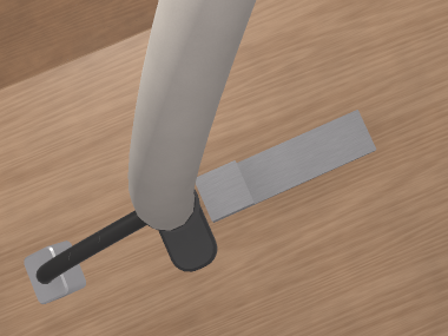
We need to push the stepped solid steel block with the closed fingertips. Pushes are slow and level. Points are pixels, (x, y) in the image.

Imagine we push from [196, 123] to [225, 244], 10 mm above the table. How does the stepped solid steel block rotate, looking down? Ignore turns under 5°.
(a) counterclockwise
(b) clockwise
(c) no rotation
a
